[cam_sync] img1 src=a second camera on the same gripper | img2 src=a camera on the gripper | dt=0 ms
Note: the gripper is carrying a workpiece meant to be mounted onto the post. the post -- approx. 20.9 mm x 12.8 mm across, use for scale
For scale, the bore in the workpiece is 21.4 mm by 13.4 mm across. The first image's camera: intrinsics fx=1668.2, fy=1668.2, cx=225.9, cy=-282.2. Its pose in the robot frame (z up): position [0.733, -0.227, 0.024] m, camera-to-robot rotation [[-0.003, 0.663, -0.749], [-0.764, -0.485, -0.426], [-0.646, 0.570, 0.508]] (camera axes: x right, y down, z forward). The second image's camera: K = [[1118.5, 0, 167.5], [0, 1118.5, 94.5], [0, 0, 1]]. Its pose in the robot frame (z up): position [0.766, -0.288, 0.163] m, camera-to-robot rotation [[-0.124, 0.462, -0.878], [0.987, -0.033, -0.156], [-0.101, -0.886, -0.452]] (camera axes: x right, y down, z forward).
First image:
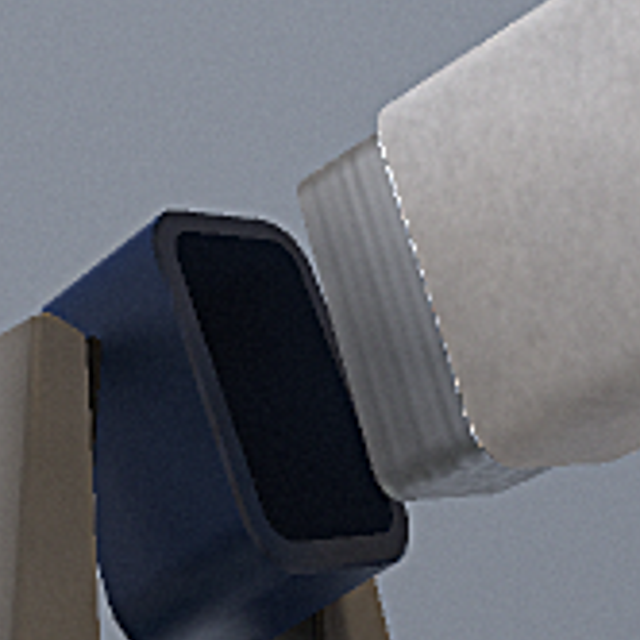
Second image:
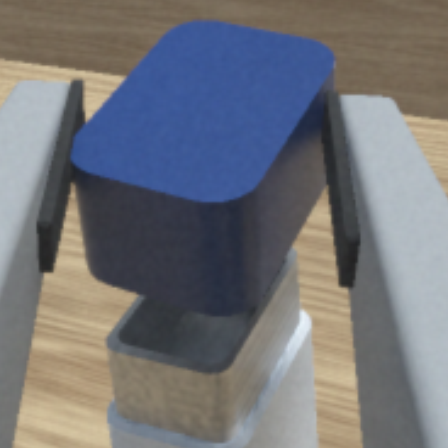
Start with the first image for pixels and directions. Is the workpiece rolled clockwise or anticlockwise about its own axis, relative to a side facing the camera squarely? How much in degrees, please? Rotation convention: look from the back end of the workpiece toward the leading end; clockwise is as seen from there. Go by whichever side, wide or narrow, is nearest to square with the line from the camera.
anticlockwise, 21°
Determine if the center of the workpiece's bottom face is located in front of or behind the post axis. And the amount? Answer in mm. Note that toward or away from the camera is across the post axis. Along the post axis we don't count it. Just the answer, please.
in front, 1.4 mm
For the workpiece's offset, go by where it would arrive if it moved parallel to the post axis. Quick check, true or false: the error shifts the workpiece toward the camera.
True
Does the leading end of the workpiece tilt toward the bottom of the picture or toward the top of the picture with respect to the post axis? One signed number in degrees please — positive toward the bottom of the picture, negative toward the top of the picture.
-5
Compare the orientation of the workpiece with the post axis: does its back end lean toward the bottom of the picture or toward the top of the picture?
down
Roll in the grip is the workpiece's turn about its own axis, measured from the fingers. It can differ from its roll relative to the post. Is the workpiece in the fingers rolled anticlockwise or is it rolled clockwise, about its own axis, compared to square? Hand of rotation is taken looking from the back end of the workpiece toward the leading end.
clockwise
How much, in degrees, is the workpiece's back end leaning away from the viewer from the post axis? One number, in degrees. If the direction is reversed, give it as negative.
-7
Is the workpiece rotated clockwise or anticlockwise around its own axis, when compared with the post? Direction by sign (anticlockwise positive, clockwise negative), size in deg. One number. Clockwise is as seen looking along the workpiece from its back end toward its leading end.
-1
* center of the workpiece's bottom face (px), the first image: (282, 378)
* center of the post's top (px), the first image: (400, 330)
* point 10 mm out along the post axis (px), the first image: (299, 386)
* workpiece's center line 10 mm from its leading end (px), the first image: (185, 446)
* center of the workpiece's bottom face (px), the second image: (214, 212)
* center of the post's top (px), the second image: (205, 295)
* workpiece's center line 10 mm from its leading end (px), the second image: (209, 127)
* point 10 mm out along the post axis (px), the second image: (196, 210)
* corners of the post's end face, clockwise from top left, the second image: (190, 227), (302, 247), (223, 378), (98, 347)
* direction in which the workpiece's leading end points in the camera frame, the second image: [0.07, 0.82, 0.57]
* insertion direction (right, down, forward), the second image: [0.10, 0.89, 0.45]
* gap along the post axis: 9.8 mm
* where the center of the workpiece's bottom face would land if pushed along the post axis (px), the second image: (223, 295)
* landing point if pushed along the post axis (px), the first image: (381, 322)
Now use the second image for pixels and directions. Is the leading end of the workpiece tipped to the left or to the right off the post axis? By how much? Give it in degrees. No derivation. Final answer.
left, 1°
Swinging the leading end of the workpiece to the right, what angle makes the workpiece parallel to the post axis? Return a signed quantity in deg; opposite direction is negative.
1
